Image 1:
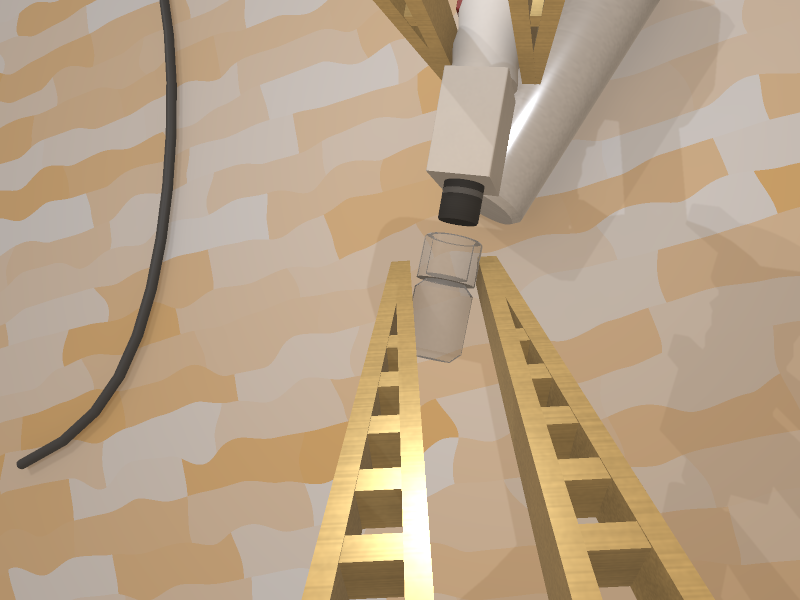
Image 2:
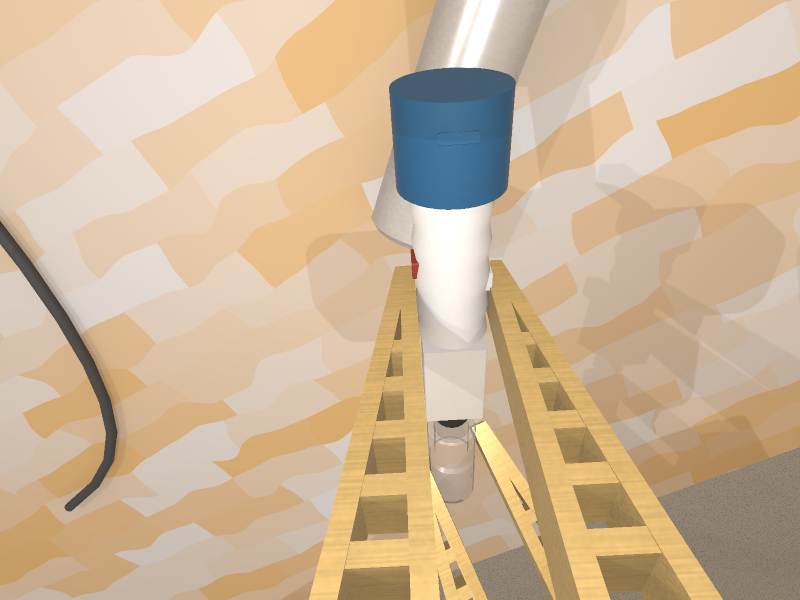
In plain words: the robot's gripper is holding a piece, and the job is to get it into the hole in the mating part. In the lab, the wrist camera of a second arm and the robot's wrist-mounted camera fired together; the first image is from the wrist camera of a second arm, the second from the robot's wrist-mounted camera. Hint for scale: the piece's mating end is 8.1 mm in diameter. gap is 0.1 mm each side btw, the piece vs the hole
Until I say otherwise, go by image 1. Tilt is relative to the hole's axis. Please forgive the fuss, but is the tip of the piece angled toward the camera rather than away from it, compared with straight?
No
